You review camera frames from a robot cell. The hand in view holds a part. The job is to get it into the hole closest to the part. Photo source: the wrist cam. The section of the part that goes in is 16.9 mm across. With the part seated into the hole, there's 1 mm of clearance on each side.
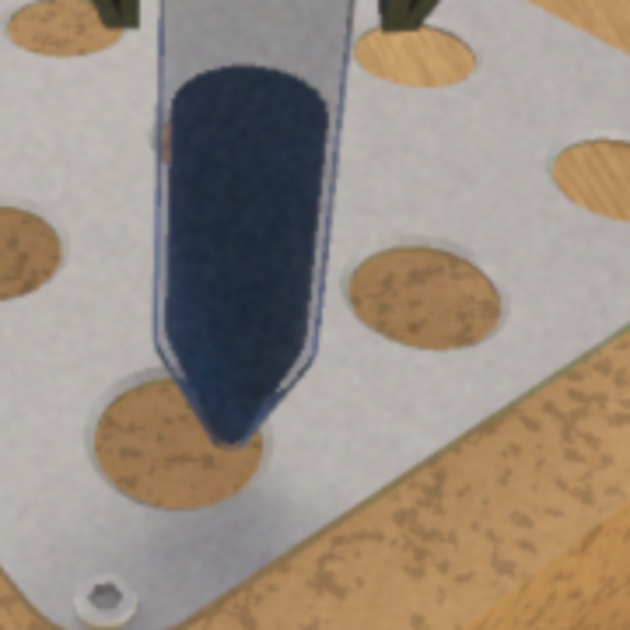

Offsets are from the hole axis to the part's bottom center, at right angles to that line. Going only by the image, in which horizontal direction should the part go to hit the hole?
Leftward
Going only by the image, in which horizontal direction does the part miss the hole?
Rightward
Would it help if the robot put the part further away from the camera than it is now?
Yes
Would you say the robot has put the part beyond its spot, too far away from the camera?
No
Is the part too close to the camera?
Yes.
